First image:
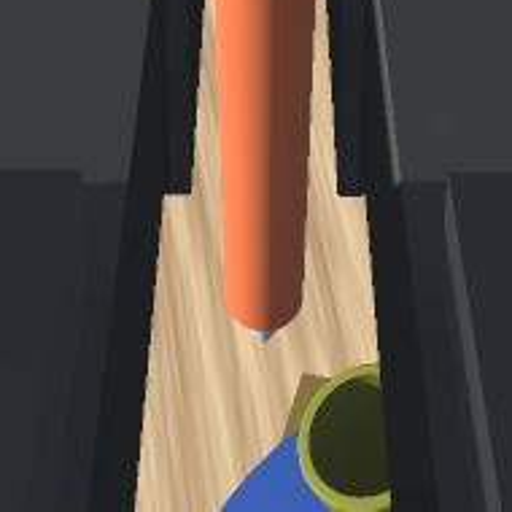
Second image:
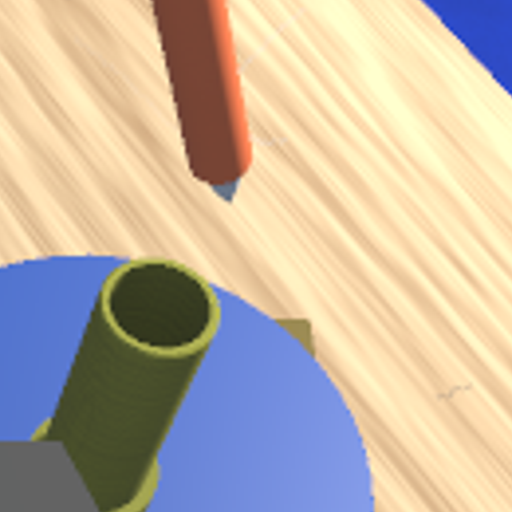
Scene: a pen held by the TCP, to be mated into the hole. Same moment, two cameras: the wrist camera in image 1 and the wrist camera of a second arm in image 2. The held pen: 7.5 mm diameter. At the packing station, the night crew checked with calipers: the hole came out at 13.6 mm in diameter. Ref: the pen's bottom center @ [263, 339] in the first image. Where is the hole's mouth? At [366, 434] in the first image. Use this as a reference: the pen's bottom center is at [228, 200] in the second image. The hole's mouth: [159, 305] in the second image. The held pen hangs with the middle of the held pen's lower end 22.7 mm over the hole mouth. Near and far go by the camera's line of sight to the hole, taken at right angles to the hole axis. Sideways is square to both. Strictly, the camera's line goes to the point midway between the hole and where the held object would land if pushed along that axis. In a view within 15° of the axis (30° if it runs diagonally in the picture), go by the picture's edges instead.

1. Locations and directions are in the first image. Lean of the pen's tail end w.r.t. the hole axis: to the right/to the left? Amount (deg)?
22° right

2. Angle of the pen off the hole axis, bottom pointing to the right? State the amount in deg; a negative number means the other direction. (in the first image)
-22

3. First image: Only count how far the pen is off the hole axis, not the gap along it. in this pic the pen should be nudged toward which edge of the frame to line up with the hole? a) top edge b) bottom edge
b
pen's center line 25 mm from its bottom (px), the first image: [264, 218]
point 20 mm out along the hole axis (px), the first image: [301, 353]
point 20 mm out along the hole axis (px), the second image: [198, 214]
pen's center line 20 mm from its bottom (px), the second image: [211, 111]
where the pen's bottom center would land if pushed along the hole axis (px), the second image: [183, 304]
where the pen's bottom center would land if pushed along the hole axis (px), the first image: [340, 430]

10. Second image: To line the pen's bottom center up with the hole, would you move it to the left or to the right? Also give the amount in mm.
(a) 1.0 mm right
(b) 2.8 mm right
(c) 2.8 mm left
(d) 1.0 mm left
c

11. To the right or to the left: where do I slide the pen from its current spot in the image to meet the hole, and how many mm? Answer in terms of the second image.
To the left, 2.8 mm
